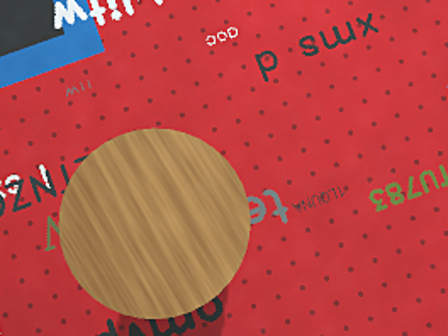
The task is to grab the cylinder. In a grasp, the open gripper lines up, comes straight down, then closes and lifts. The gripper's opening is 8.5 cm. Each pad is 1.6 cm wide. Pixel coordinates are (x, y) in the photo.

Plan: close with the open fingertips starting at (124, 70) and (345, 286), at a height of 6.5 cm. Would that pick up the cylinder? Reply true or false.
false
